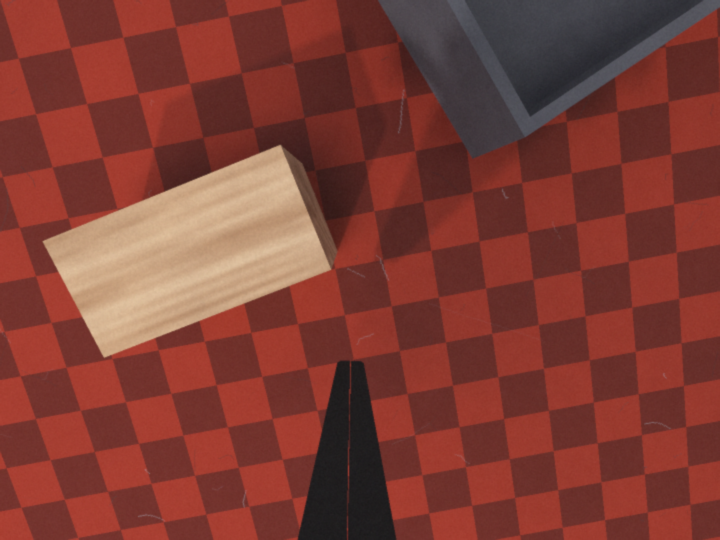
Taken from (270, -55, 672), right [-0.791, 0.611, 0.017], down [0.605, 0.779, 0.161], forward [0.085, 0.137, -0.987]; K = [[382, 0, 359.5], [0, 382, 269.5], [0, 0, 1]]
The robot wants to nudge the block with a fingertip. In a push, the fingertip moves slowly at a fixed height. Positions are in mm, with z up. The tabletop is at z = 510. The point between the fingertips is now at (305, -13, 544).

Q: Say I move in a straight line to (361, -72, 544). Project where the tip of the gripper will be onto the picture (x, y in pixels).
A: (117, 331)

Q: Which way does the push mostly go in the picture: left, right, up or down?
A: left

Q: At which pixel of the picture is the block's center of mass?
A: (216, 247)

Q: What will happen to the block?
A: It slides, and turns clockwise by about 5° (seen from above).

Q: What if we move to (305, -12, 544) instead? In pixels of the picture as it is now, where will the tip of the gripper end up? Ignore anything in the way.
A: (351, 365)

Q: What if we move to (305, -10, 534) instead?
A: (354, 359)

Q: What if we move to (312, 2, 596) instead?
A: (362, 521)
